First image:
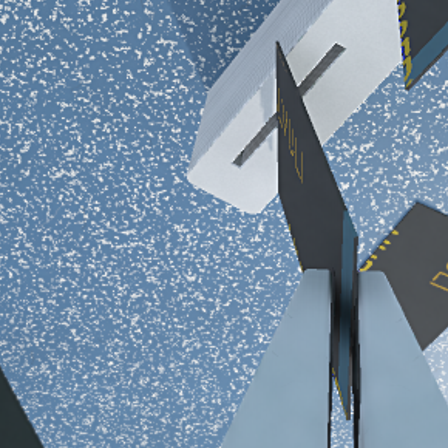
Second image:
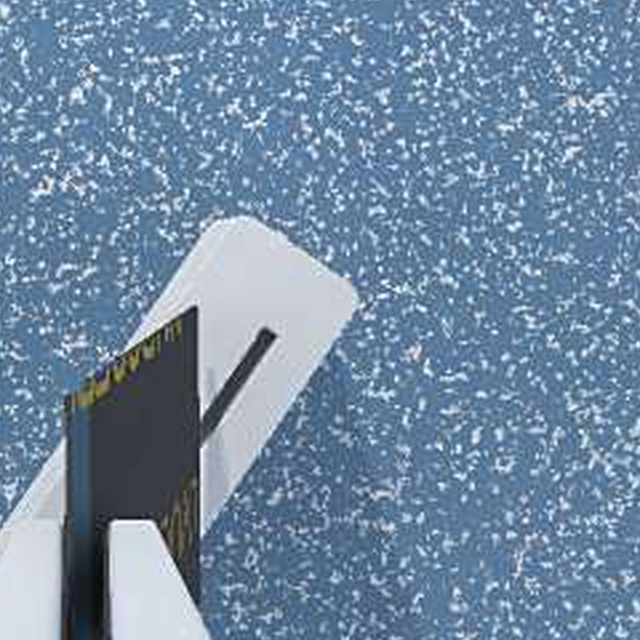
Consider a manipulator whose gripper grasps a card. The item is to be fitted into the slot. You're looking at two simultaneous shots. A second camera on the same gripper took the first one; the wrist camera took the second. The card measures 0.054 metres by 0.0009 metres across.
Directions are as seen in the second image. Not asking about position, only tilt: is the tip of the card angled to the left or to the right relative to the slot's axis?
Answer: Right

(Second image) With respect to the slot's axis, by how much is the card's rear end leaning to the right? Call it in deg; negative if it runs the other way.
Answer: -15

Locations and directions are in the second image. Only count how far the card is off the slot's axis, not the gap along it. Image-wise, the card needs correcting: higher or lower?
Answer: Lower

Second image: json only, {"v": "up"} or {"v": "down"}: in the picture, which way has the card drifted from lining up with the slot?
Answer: {"v": "up"}

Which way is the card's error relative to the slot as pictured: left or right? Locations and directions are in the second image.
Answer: Right

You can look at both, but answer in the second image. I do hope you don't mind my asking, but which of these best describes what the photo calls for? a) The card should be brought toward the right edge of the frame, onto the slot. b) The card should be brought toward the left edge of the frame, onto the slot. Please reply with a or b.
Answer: b

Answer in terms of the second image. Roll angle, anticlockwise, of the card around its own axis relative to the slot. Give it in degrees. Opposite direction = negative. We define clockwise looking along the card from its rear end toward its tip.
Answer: 35

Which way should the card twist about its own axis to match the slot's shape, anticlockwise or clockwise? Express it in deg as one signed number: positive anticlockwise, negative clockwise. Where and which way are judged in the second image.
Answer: -35

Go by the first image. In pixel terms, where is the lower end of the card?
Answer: [278, 120]

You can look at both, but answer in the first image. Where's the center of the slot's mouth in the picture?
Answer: [285, 108]

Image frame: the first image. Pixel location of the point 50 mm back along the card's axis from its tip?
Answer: [314, 227]

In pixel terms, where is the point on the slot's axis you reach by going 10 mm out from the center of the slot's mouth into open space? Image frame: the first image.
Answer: [283, 129]

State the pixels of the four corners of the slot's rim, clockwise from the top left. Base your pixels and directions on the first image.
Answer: [335, 43], [344, 48], [240, 167], [231, 163]

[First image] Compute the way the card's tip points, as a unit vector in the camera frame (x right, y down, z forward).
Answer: [-0.25, -0.48, 0.84]

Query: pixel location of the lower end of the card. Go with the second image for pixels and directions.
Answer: [197, 452]

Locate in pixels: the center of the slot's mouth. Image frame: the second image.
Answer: [185, 457]

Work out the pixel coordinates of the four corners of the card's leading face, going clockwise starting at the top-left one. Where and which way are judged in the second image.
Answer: [193, 312], [198, 312], [201, 592], [196, 592]

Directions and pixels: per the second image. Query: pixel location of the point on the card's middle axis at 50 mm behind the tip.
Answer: [136, 531]

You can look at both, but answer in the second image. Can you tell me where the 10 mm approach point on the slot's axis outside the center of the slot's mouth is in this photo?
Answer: [189, 466]

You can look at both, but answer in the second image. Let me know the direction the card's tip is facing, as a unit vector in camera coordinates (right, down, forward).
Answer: [0.26, -0.04, 0.97]

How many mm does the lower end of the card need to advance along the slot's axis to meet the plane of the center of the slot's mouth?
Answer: 4.0 mm

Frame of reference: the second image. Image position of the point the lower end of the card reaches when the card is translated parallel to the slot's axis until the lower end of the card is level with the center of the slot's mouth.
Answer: [195, 449]

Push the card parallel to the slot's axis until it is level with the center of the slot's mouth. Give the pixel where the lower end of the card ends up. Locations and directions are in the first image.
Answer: [279, 112]

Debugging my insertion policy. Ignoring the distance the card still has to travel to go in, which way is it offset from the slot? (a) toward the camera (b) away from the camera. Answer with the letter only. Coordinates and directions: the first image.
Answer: b

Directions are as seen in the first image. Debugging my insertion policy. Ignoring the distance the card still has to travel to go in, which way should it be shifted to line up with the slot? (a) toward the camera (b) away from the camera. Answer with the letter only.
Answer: a
